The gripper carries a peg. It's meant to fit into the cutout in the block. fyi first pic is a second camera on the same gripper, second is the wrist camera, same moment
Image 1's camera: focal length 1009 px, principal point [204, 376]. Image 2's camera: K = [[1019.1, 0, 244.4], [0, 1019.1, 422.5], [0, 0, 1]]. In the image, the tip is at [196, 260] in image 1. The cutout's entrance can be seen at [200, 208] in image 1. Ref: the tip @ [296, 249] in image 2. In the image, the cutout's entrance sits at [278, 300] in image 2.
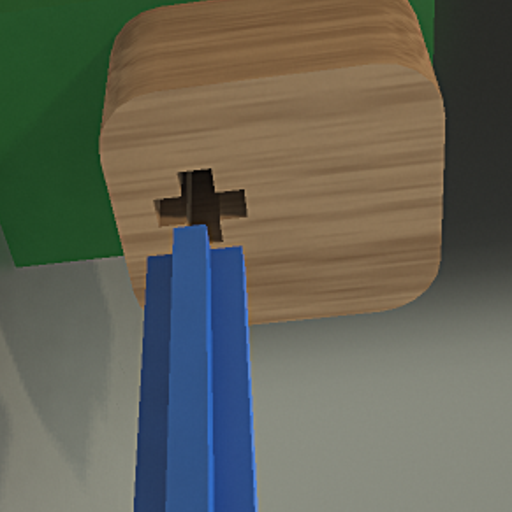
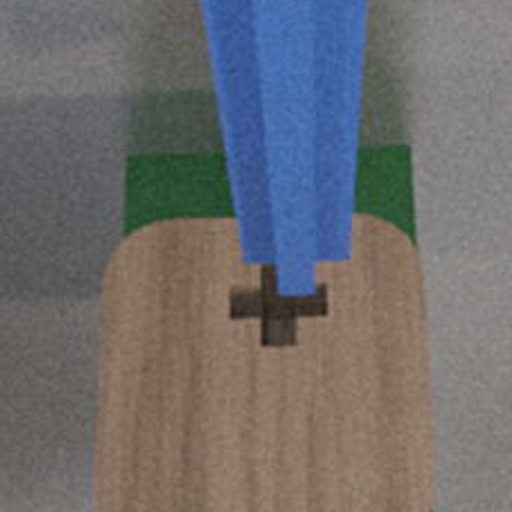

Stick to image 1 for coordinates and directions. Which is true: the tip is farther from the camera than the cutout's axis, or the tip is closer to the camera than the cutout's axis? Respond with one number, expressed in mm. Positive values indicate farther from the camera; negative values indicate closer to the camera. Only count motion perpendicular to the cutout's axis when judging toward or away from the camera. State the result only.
-2.7
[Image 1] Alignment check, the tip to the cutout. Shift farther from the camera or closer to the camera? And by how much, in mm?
Farther, 2.7 mm
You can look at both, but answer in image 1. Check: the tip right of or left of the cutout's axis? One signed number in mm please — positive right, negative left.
-0.5
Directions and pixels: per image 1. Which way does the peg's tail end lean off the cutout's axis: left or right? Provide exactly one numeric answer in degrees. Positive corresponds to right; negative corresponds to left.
0
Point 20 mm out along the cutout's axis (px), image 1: [200, 297]
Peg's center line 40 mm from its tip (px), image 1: [196, 493]
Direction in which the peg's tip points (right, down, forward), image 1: [0.00, -0.72, 0.70]
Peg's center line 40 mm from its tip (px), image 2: [286, 41]
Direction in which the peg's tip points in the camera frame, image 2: [0.07, 0.28, 0.96]
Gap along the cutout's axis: 15.4 mm
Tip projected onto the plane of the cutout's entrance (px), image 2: [298, 299]
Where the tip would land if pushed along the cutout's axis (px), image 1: [197, 193]
